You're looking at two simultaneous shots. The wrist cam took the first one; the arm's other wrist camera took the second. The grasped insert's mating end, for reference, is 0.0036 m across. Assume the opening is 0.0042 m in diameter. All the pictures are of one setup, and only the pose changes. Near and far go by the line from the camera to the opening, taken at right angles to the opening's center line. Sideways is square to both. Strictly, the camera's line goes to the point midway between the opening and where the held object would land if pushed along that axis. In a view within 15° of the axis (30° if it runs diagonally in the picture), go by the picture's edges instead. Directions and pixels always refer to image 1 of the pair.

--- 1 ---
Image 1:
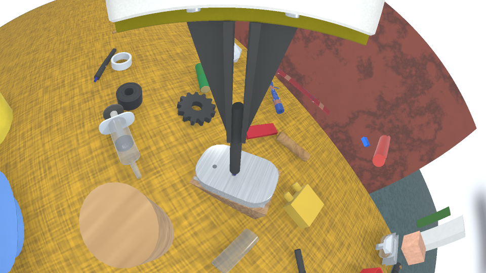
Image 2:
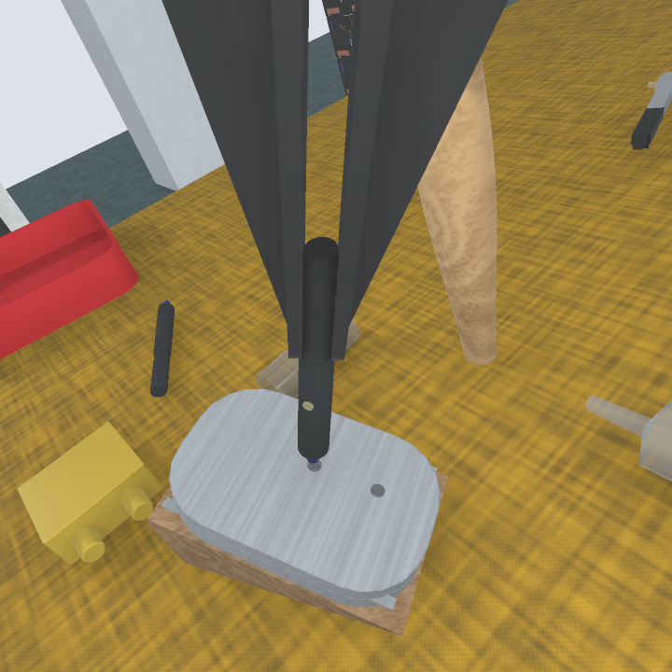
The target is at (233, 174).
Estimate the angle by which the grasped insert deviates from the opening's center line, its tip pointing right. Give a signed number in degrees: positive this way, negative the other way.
0
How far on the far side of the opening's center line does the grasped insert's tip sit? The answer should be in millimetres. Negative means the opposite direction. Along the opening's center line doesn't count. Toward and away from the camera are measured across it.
-0.9
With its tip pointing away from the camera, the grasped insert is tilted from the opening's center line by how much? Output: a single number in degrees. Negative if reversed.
0
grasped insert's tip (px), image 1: (234, 173)
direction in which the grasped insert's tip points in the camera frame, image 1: [-0.06, 0.66, 0.75]

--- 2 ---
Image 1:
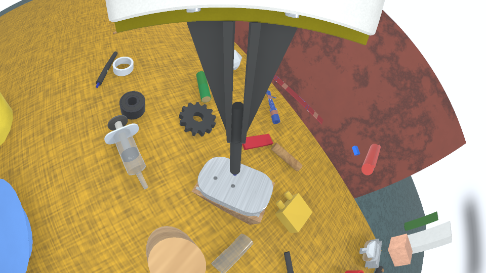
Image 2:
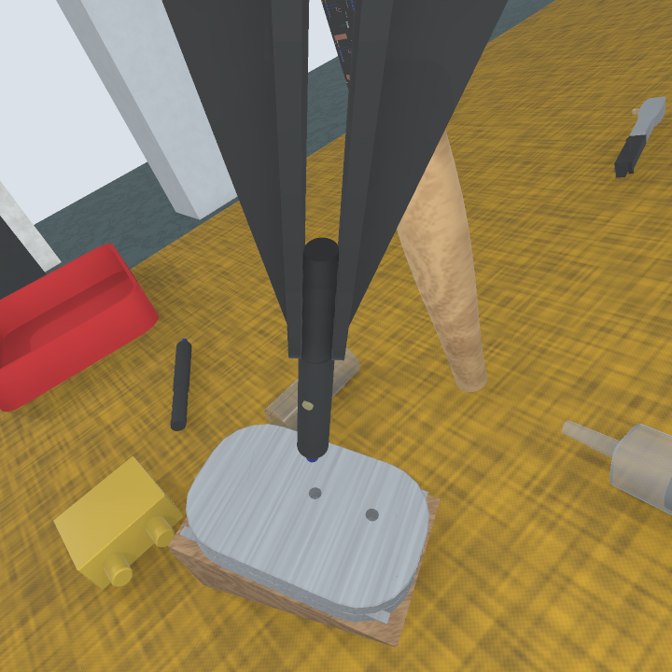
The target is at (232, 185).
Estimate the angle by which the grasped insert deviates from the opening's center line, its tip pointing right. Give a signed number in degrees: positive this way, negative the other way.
4
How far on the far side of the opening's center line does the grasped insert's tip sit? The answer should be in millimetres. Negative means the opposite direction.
1.2
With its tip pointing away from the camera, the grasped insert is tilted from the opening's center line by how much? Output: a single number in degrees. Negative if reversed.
-2
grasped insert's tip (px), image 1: (234, 174)
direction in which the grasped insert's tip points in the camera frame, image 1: [-0.06, 0.67, 0.74]

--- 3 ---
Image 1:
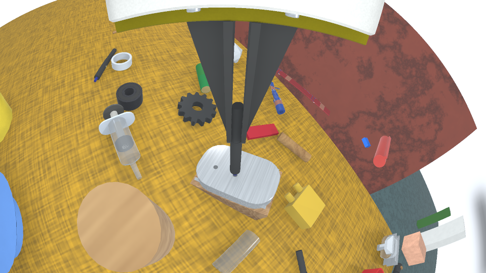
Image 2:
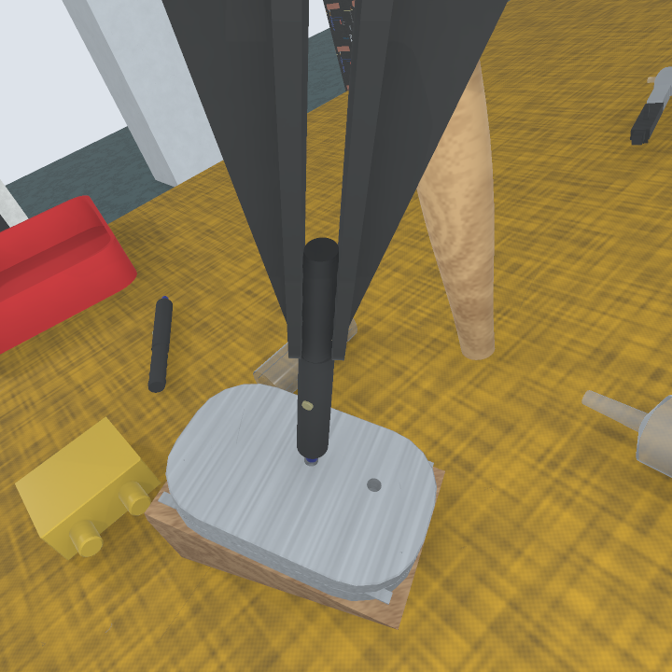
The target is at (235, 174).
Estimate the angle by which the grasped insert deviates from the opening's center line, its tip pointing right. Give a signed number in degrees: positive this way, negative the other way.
0
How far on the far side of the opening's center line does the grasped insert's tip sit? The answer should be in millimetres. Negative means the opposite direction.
0.0
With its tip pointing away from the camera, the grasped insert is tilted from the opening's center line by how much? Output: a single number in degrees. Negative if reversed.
0
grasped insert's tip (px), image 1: (234, 174)
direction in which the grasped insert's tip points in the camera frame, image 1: [-0.05, 0.67, 0.74]

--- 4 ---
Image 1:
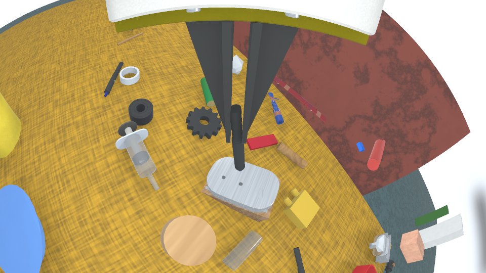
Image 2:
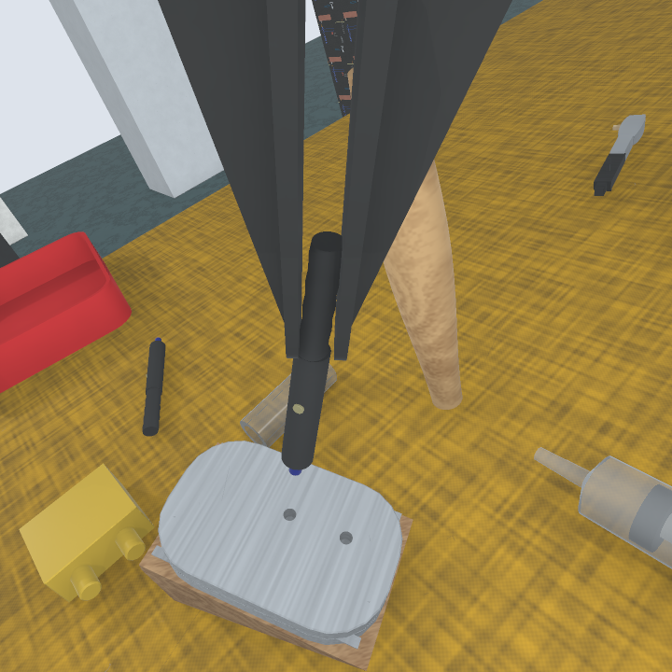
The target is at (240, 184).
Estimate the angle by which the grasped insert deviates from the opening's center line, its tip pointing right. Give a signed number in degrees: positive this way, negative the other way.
4
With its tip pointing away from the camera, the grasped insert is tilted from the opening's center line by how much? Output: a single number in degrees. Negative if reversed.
6
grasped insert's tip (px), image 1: (240, 169)
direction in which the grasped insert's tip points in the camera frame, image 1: [0.02, 0.60, 0.80]

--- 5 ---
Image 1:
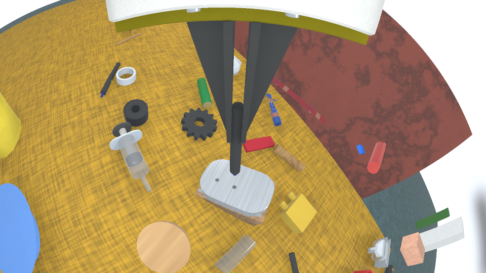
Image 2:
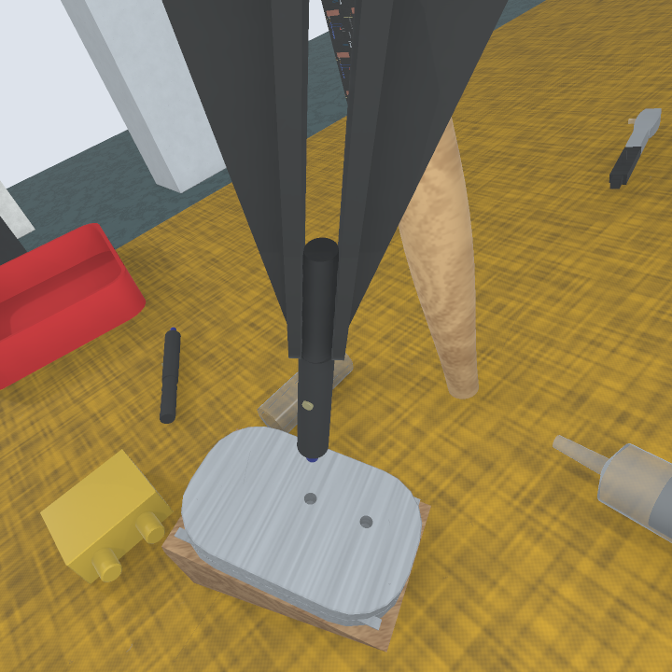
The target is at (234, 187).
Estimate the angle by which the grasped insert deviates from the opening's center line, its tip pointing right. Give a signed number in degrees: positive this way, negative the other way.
0
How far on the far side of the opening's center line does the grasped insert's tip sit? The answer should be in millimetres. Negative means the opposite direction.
0.0
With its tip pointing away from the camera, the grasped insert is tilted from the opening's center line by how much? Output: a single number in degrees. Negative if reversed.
0
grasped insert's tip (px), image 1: (234, 174)
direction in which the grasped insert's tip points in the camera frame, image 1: [-0.06, 0.67, 0.74]

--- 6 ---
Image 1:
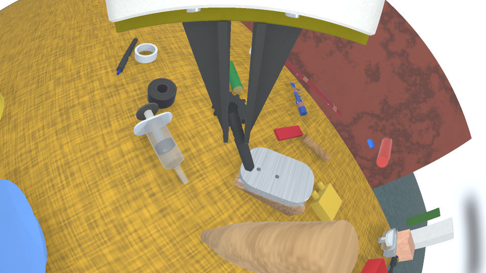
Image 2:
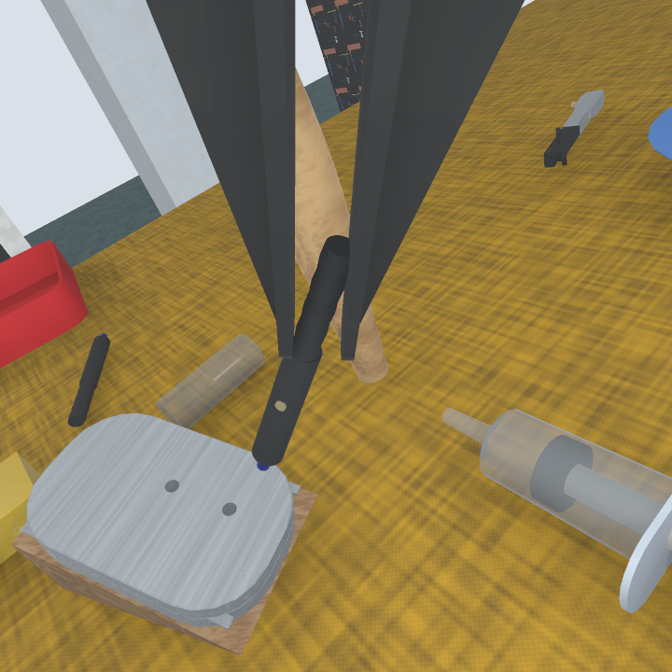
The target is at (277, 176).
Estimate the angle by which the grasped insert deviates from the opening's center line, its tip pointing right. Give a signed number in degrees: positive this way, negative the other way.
14
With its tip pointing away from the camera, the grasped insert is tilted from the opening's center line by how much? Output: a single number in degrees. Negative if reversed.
9
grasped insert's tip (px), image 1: (250, 169)
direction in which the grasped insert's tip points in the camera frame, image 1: [0.18, 0.60, 0.78]
